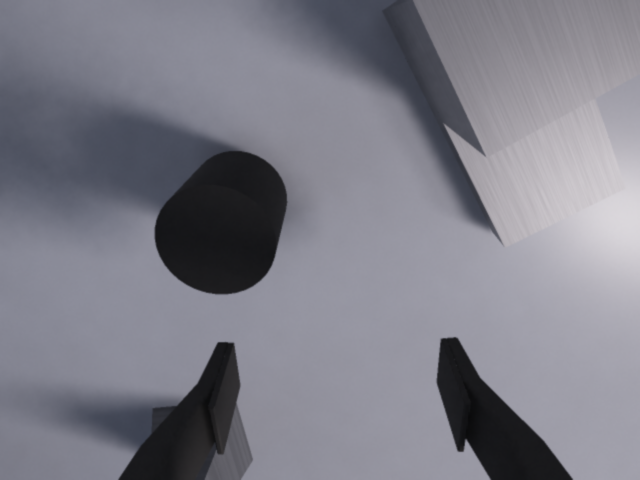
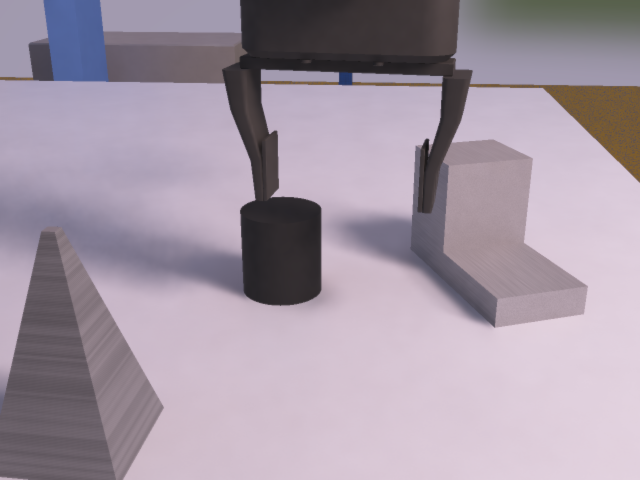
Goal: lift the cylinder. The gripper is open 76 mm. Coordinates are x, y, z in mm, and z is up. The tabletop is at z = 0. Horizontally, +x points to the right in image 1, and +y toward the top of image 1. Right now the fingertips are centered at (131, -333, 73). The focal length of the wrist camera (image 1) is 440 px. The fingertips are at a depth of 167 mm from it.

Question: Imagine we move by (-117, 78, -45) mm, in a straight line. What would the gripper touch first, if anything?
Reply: The cylinder

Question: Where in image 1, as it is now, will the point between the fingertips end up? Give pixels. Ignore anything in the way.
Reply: (45, 129)

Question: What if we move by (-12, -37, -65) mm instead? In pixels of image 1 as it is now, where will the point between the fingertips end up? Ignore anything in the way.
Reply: (312, 334)

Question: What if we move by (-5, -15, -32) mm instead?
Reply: (325, 341)

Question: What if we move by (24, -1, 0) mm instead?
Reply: (400, 364)

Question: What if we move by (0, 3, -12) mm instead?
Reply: (336, 336)

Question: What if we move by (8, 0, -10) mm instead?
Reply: (357, 344)

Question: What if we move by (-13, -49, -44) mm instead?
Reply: (309, 377)

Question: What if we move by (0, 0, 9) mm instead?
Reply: (337, 377)
